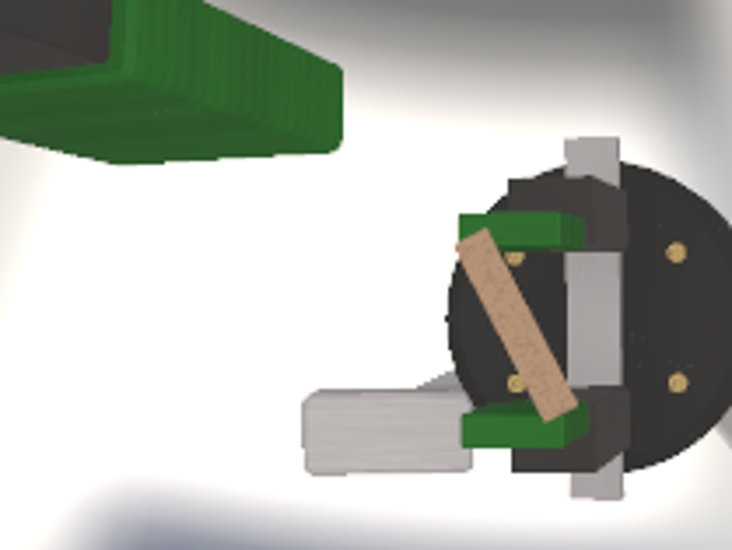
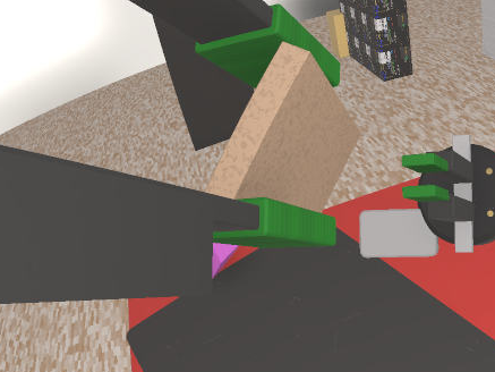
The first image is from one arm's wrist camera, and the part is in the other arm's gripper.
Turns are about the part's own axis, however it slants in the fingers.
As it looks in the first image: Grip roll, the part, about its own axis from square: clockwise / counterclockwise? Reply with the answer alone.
counterclockwise

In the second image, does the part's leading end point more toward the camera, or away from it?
away

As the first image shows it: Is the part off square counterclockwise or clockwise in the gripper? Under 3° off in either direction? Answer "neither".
counterclockwise
